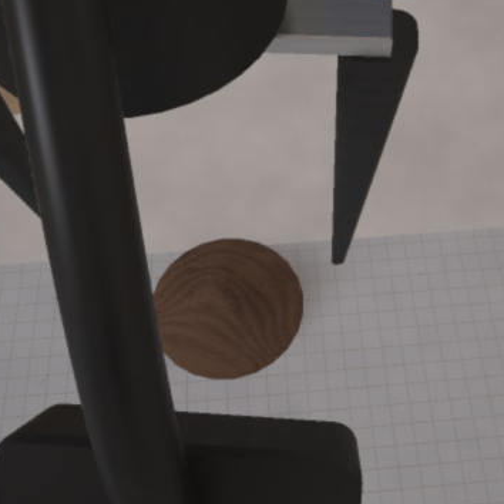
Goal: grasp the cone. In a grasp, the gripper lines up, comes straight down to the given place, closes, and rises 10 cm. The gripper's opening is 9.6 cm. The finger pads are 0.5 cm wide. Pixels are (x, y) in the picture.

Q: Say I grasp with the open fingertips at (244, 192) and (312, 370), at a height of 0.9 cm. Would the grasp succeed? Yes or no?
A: No
